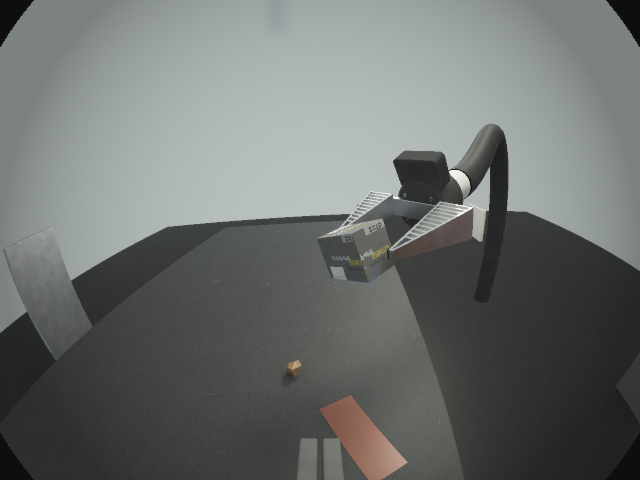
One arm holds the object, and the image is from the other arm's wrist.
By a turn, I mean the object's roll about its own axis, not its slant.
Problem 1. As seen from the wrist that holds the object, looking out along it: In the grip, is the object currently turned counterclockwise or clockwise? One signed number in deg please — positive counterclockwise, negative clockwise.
-18.4

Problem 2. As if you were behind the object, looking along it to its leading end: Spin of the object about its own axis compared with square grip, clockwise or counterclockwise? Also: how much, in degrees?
Clockwise, 18.4°

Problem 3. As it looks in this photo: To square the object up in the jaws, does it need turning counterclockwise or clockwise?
Clockwise

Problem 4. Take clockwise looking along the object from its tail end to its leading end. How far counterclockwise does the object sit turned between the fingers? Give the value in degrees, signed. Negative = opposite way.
-18.4
